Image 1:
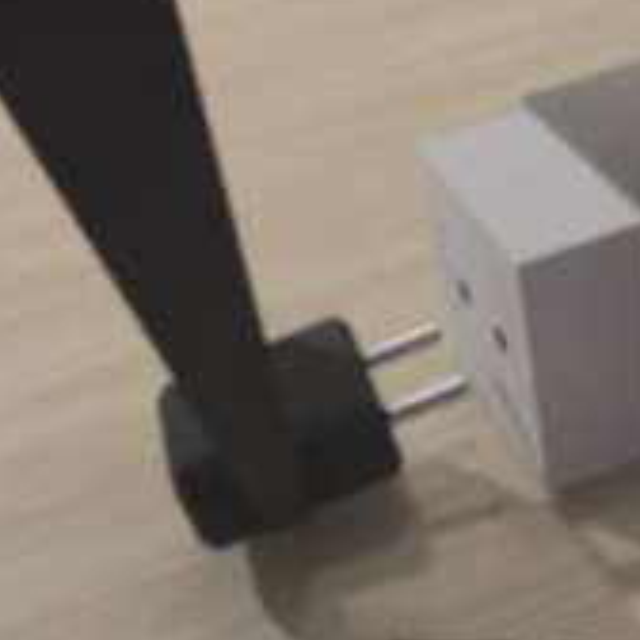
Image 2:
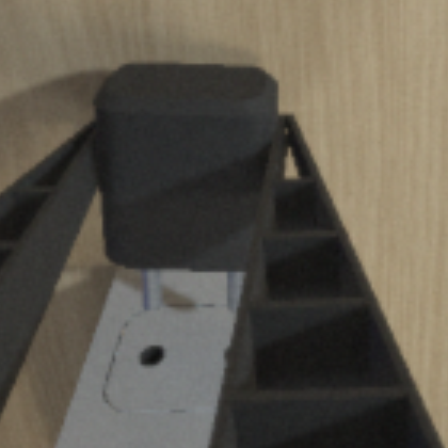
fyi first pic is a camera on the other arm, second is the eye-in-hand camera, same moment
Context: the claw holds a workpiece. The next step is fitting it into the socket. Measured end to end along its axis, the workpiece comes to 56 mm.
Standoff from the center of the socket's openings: 7.3 mm
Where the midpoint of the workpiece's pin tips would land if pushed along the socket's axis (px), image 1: (487, 344)
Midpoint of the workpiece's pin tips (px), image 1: (452, 356)
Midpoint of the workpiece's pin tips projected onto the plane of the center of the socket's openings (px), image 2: (199, 329)
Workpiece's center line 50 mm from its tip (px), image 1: (210, 457)
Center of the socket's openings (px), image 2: (194, 354)
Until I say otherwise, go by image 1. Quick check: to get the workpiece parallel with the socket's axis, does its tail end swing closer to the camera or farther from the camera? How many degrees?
Closer, 8.1°
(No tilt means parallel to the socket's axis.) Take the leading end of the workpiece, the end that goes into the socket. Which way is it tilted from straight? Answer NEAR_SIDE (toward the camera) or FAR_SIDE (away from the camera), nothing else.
NEAR_SIDE
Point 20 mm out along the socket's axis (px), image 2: (182, 288)
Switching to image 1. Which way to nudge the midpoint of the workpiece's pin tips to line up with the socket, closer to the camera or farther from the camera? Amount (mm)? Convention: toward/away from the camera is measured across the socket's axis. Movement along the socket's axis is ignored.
Closer, 4.1 mm
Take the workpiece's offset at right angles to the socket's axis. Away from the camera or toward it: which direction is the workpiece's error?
Away from the camera.
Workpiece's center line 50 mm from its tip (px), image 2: (189, 107)
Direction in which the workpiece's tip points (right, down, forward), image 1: [0.92, -0.37, 0.13]
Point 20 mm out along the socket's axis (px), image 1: (385, 348)
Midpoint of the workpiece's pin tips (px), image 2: (195, 306)
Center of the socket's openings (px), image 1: (482, 315)
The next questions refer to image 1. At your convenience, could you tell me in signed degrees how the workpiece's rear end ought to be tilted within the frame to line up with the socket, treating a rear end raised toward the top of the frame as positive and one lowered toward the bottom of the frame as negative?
+3.2°
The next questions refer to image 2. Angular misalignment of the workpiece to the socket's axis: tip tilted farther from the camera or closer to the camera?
Closer
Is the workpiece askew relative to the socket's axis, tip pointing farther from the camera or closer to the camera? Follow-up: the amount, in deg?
Closer, 5.7°
